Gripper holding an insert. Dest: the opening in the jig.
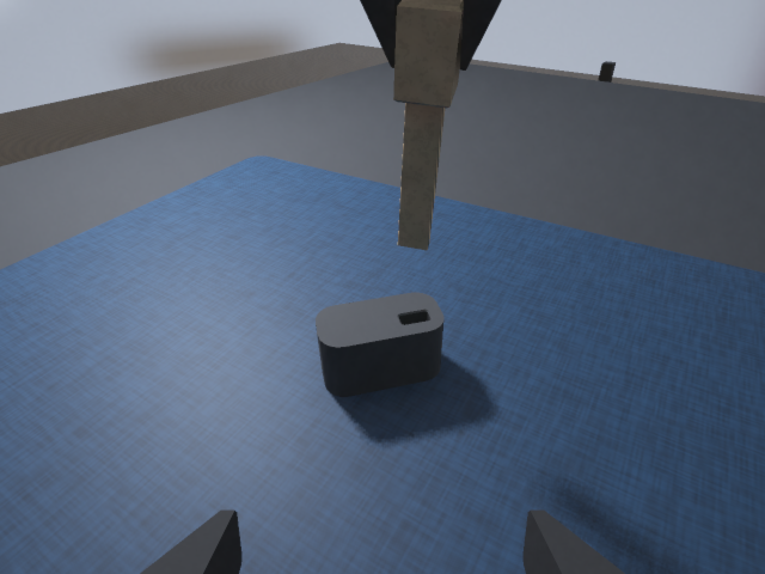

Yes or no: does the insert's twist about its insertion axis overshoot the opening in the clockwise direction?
Yes
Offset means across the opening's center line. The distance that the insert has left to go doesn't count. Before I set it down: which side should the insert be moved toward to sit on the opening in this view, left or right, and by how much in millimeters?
Right, 1.4 millimeters
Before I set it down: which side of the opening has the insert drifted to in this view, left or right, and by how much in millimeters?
Left, 1.4 millimeters
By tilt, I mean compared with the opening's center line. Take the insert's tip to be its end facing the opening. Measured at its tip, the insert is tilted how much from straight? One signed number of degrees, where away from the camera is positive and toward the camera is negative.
+8.8°
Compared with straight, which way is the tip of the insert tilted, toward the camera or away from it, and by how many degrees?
Away from the camera, 8.8°
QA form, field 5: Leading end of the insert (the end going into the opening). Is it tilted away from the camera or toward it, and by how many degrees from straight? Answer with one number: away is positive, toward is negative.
8.8°
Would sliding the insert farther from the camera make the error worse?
No
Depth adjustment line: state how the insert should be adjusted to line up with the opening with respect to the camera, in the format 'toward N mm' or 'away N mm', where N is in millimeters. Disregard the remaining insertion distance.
away 3.7 mm
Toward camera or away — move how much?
3.7 mm away from the camera.
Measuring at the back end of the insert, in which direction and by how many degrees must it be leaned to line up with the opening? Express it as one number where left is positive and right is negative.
+2.9°
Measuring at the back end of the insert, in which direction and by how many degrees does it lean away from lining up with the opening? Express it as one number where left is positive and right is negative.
-2.9°
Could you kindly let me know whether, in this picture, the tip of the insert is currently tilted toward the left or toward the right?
The tip is tilted toward the left.
